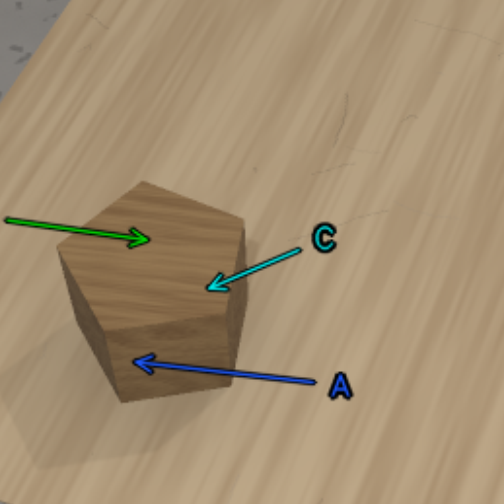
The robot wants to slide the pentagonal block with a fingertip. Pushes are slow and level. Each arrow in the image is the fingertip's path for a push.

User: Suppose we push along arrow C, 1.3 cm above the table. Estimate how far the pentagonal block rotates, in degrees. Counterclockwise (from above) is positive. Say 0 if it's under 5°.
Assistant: 0
